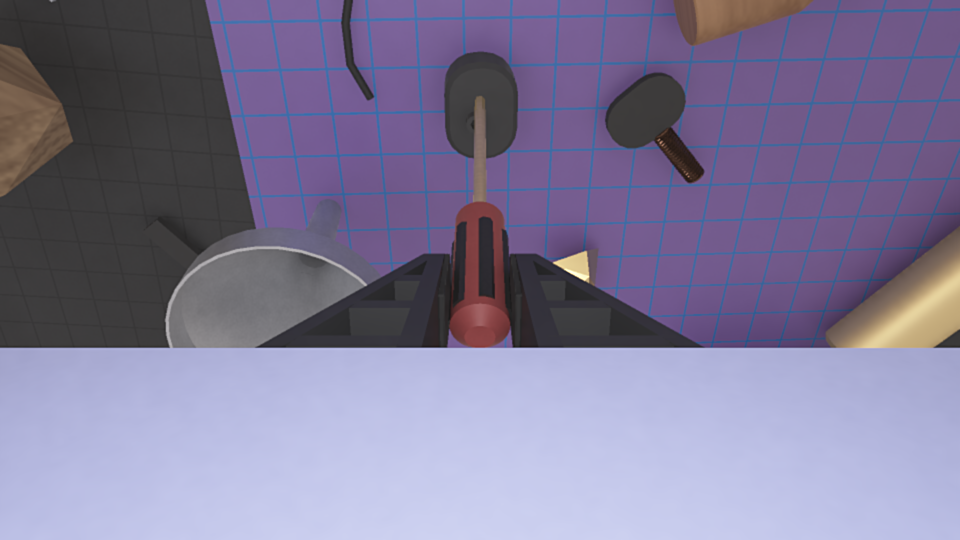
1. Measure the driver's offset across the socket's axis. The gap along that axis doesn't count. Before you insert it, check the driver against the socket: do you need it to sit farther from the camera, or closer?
Farther
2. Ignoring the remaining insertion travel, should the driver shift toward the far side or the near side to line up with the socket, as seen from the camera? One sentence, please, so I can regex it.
It should shift toward the far side.
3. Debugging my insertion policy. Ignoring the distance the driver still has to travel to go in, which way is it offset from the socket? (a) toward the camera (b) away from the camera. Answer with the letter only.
a
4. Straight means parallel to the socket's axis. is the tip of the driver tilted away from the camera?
no
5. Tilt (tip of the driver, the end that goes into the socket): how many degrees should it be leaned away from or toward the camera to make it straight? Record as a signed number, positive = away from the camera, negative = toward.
5°
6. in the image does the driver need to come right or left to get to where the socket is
left
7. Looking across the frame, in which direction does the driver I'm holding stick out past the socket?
To the right.
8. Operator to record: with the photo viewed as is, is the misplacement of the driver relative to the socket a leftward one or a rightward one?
Rightward
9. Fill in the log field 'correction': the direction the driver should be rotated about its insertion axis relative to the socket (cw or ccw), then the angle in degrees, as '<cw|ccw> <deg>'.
cw 9
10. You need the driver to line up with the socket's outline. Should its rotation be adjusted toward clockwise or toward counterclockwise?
It should be adjusted toward clockwise.
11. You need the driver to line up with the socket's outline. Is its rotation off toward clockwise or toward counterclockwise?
It's off toward counterclockwise.
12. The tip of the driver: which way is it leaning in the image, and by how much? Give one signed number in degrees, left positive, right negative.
-3°
